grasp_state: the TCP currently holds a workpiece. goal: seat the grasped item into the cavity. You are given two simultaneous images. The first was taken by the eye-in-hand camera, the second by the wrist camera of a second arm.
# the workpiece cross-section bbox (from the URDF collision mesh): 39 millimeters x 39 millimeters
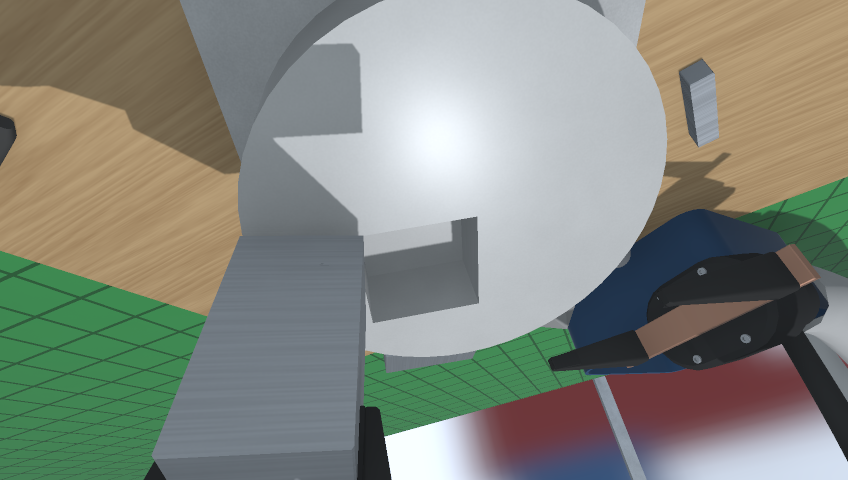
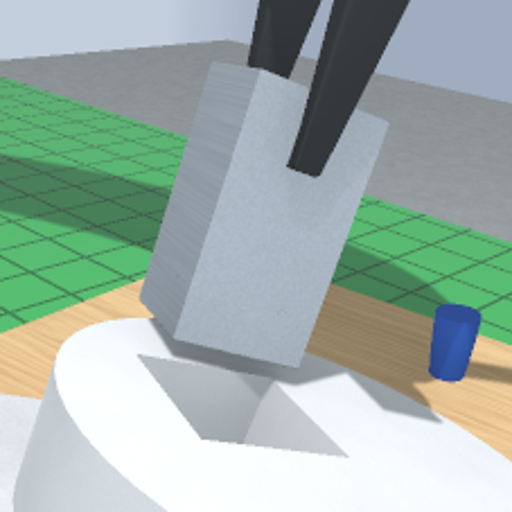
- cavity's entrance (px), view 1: (421, 273)
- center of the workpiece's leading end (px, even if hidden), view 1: (308, 279)
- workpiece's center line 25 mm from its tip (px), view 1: (298, 335)
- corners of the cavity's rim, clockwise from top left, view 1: (352, 237), (477, 216), (478, 303), (372, 323)
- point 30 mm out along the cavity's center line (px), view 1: (436, 334)
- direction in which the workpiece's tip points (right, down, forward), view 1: [-0.08, -0.61, 0.79]
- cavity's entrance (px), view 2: (240, 404)
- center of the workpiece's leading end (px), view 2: (215, 333)
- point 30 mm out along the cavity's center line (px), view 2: (284, 298)
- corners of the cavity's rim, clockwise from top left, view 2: (135, 353), (270, 377), (349, 457), (201, 439)
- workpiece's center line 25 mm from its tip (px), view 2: (242, 253)
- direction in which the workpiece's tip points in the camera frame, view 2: [-0.33, 0.90, 0.28]
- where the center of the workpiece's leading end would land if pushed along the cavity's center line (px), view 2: (211, 344)
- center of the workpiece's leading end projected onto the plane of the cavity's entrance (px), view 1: (309, 272)
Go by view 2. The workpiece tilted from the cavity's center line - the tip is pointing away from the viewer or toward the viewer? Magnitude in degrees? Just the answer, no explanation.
toward, 4 deg
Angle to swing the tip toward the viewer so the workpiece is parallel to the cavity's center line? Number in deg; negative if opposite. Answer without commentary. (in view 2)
-4
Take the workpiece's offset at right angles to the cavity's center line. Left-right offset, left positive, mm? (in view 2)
14 mm
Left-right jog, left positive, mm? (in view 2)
-14 mm
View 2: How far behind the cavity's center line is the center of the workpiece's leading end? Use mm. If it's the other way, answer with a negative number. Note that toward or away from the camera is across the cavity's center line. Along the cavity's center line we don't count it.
39
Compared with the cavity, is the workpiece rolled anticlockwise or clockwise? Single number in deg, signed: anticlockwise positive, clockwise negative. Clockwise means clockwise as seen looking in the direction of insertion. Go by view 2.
-8
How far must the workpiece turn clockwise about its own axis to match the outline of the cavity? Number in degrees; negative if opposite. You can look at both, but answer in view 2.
-8
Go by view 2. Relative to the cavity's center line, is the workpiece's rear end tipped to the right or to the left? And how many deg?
left, 3 deg
